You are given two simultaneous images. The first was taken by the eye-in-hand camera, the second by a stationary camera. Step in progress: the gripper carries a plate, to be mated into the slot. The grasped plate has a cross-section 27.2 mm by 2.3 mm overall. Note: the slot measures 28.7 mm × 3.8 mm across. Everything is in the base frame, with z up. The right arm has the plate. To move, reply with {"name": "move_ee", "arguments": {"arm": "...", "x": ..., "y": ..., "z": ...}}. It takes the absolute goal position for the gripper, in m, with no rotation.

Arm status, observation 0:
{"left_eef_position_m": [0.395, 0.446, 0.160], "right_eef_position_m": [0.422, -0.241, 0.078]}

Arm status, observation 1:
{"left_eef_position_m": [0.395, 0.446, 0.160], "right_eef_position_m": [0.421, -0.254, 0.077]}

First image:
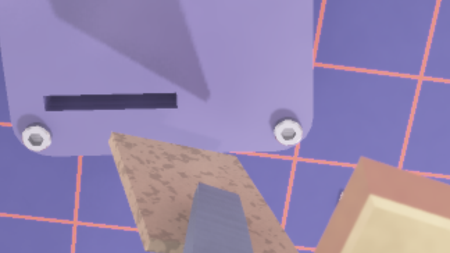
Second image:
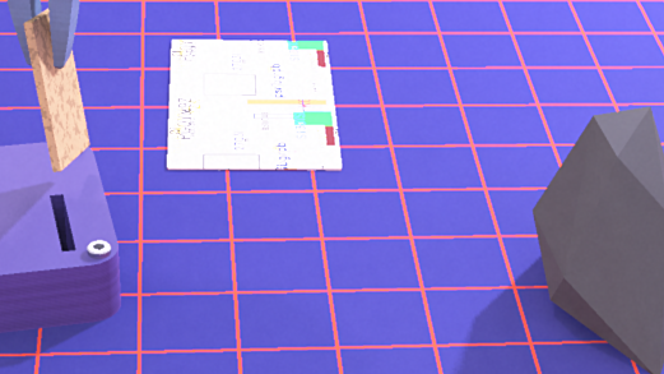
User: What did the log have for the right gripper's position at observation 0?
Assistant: [0.422, -0.241, 0.078]
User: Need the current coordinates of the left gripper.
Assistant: [0.395, 0.446, 0.160]
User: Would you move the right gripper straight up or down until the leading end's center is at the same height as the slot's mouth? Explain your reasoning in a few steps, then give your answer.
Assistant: Now at [0.421, -0.254, 0.077]
Move by [0.000, 0.000, -0.011]
x: 0.421 + 0.000 = 0.421
y: -0.254 + 0.000 = -0.254
z: 0.077 - 0.011 = 0.066
Answer: {"name": "move_ee", "arguments": {"arm": "right", "x": 0.421, "y": -0.254, "z": 0.066}}
